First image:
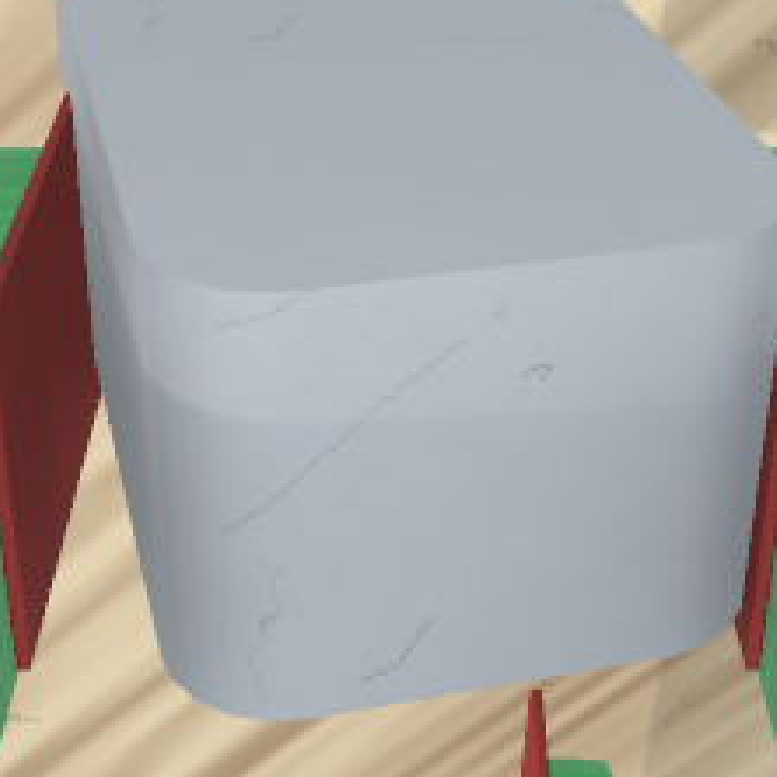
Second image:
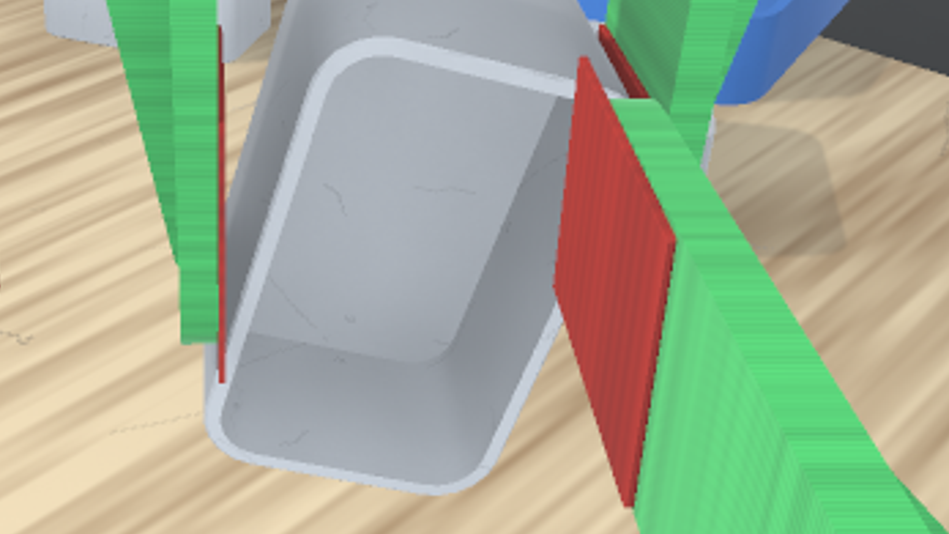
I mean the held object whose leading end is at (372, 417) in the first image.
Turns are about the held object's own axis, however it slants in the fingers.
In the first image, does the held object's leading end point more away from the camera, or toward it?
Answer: away

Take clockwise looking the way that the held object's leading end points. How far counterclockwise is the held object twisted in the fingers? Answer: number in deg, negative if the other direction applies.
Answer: 14

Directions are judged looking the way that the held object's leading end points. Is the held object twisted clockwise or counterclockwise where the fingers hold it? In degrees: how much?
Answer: 14° counterclockwise
